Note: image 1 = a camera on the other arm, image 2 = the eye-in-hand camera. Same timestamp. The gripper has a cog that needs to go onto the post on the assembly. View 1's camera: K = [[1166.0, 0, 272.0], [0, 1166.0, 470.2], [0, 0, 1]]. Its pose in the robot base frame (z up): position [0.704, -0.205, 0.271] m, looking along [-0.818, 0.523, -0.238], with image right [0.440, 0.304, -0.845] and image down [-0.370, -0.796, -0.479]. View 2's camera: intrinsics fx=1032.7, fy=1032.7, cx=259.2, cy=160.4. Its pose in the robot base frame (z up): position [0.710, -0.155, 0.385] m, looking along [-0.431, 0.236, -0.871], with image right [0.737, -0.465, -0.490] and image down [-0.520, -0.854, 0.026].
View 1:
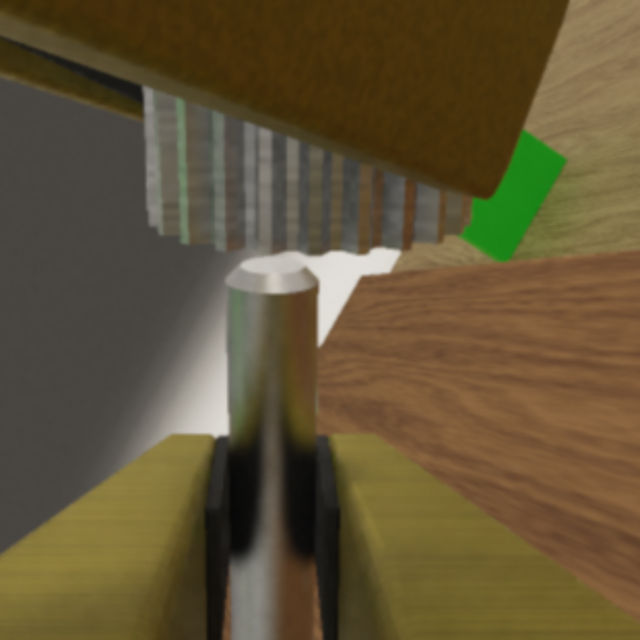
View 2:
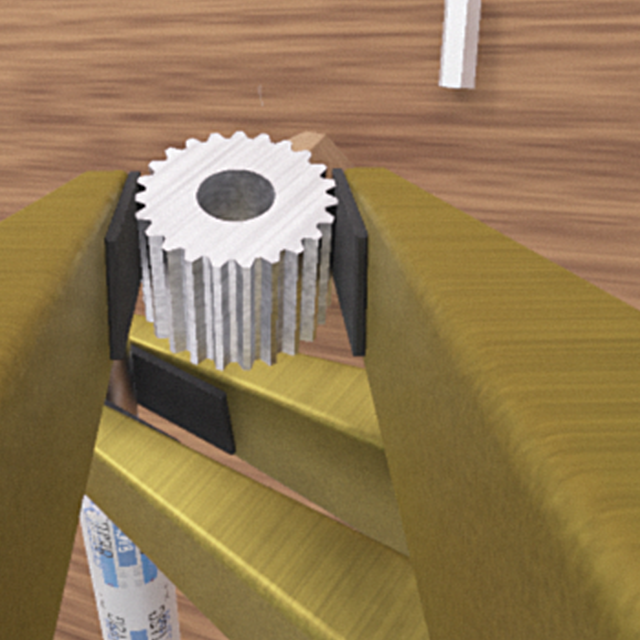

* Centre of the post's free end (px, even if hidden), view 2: (90, 279)
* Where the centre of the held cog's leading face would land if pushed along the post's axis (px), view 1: (307, 347)
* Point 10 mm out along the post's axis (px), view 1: (272, 174)
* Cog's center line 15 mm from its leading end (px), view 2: (236, 221)

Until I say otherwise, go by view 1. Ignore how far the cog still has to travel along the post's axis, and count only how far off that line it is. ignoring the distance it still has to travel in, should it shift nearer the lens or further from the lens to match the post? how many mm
further from the lens, 28.3 mm
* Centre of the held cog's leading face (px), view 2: (237, 296)
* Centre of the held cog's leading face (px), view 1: (308, 217)
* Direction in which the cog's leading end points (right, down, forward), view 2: [0.00, 0.77, 0.64]

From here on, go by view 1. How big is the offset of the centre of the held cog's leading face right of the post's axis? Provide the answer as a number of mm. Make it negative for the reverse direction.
3.5

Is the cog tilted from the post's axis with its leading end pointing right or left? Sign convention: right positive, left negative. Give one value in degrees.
0

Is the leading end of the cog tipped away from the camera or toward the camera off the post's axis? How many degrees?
0°
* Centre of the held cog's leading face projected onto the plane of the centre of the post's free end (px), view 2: (238, 348)
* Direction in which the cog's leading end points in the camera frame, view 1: [0.00, 0.91, 0.42]
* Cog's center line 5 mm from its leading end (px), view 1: (309, 157)
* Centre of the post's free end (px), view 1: (272, 265)
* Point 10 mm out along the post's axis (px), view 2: (83, 235)

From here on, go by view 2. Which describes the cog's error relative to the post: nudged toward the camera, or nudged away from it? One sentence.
It's nudged toward the camera.
